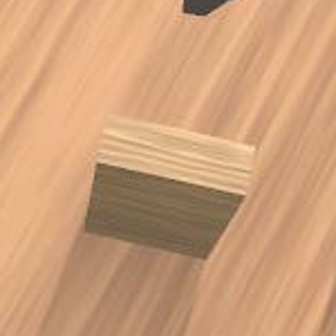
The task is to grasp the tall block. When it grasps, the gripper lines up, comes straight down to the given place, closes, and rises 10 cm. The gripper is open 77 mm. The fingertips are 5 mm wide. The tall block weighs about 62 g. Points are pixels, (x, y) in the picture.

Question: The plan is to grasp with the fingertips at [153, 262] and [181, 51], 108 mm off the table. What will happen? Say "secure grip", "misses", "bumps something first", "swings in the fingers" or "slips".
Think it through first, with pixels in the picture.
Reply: Way in: clear.
Between the pads: nothing. They close 3 mm short of it.
Answer: misses
